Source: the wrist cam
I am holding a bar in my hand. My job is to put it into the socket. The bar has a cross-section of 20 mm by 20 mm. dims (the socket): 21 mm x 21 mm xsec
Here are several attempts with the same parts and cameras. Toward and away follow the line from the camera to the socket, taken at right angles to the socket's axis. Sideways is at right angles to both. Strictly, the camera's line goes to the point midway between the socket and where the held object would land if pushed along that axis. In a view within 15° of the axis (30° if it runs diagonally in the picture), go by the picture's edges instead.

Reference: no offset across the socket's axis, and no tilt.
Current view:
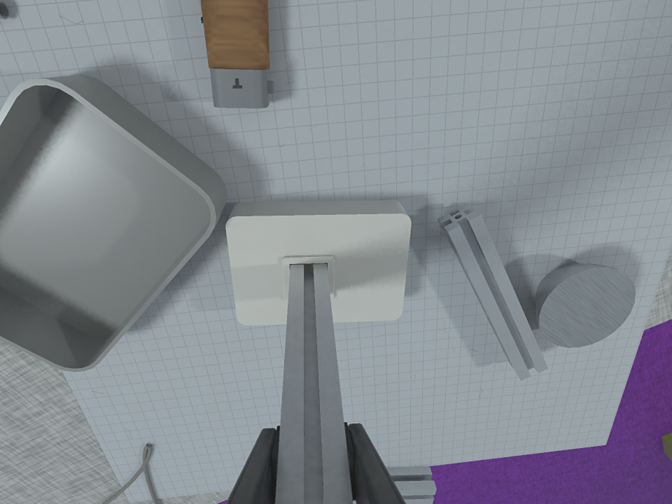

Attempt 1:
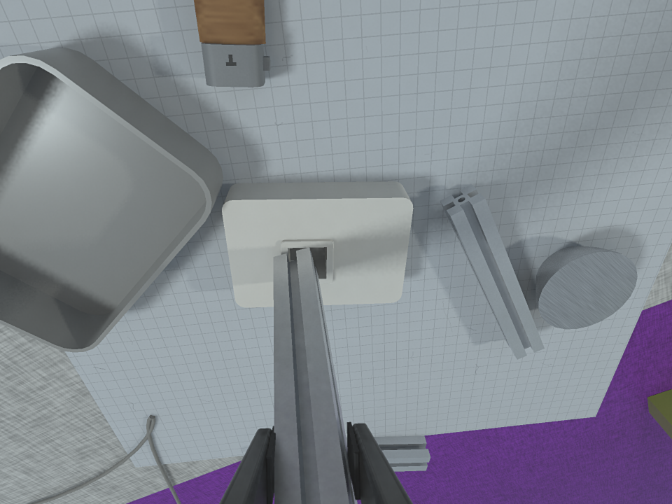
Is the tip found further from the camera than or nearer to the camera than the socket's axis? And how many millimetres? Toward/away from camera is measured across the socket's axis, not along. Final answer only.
further, 0.7 mm
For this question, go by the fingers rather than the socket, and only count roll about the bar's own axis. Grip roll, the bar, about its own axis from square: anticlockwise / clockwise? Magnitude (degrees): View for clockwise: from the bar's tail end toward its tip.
anticlockwise, 14°
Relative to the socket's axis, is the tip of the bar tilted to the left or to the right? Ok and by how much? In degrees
left, 4°
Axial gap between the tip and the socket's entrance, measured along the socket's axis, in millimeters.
2.0 mm

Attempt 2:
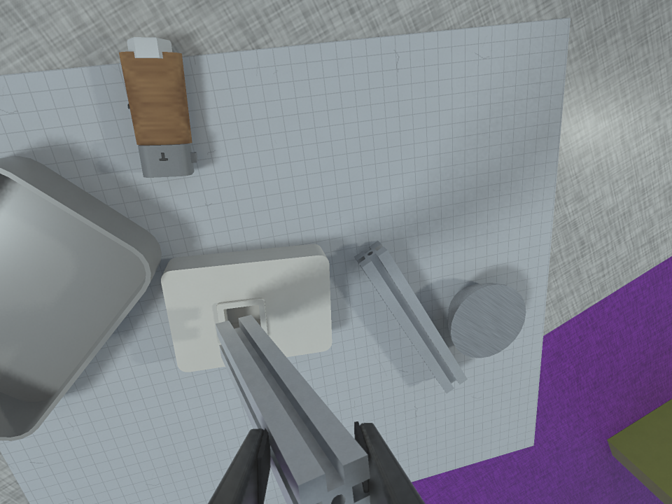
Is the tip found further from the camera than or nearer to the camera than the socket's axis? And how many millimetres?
nearer, 3.9 mm
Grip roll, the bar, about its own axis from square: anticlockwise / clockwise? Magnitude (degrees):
anticlockwise, 6°
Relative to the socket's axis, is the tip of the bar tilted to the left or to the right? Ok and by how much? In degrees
left, 12°
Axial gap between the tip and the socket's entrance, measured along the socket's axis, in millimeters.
22.4 mm

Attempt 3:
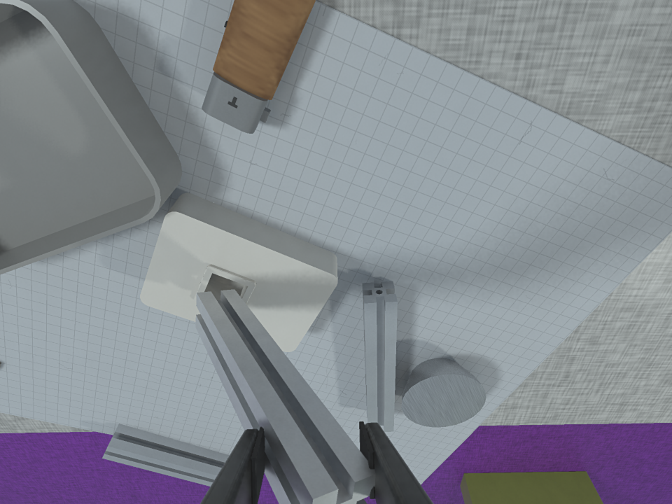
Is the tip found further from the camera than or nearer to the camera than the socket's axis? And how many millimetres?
nearer, 1.0 mm
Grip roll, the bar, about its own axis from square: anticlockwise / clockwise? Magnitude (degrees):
clockwise, 8°
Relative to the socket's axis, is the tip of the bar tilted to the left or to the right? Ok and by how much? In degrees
left, 22°
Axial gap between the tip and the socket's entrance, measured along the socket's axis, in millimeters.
15.0 mm

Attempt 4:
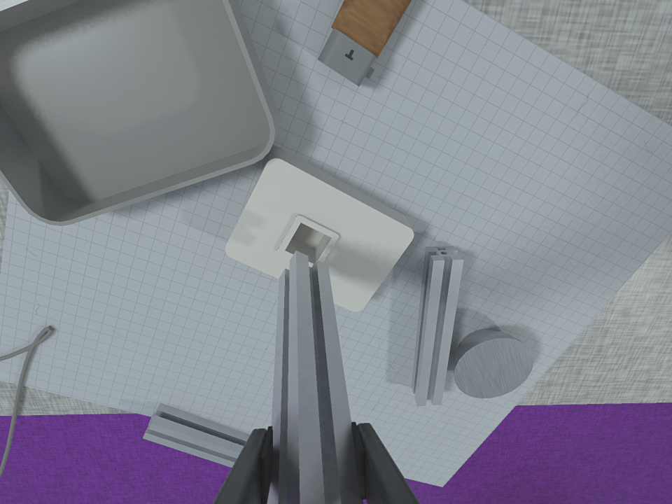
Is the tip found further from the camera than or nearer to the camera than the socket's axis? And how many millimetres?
further, 4.5 mm
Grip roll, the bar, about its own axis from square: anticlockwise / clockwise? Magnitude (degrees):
clockwise, 30°
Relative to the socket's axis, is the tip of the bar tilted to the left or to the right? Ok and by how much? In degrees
left, 2°
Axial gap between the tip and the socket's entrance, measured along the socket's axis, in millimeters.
25.4 mm

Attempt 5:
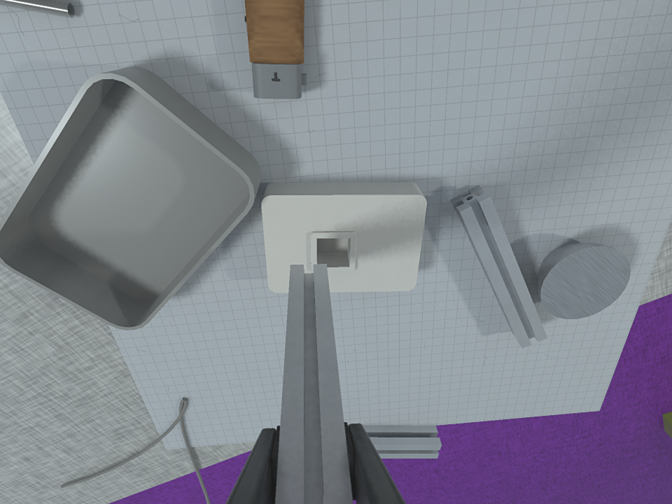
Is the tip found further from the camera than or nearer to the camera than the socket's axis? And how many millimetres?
nearer, 0.4 mm
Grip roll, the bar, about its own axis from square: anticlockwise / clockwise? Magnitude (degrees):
0°
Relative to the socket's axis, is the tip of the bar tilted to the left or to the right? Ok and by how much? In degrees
left, 2°
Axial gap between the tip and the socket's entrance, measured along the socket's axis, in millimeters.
30.4 mm

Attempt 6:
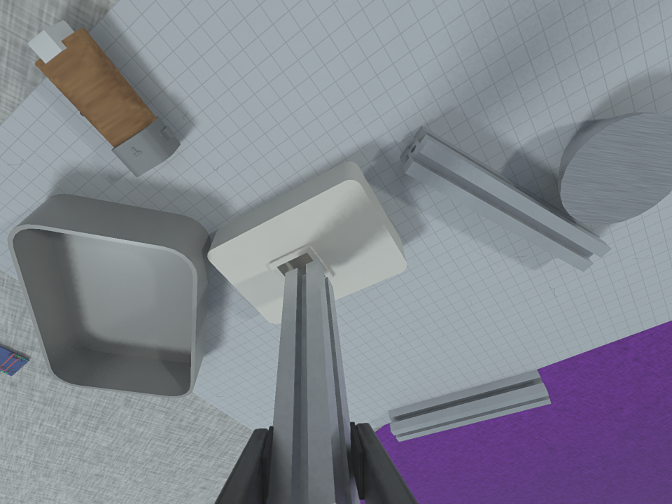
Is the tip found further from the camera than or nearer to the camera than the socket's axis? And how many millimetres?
nearer, 3.4 mm
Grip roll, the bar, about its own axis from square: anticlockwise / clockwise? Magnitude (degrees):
anticlockwise, 24°
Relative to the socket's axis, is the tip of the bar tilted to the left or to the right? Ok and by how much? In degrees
left, 3°
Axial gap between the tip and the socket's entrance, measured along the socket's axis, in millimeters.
10.5 mm

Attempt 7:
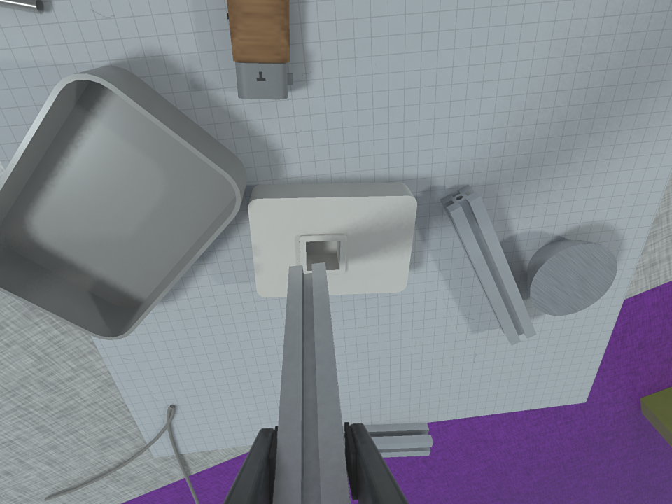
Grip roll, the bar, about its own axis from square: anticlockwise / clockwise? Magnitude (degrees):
anticlockwise, 6°
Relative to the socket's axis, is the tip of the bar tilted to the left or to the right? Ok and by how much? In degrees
right, 1°
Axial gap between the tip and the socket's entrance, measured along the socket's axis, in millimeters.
24.8 mm
